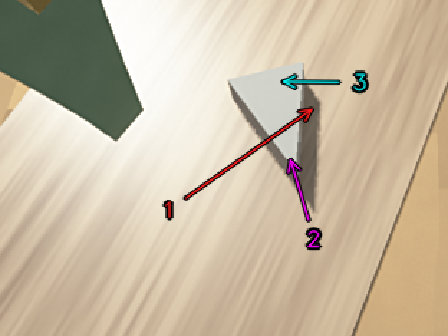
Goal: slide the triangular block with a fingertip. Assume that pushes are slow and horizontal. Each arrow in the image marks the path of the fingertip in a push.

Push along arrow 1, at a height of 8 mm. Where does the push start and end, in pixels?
From [185, 198] to [311, 109]

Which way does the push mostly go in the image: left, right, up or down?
right

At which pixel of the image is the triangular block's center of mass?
[276, 111]

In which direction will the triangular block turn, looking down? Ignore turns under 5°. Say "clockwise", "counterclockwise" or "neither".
counterclockwise
